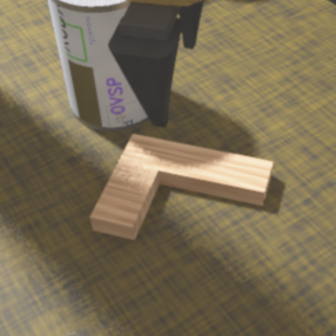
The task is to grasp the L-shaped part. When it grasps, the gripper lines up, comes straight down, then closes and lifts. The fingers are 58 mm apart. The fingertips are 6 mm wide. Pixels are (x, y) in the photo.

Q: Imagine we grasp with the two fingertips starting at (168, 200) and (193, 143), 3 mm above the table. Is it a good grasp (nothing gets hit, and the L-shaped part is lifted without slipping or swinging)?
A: Yes.
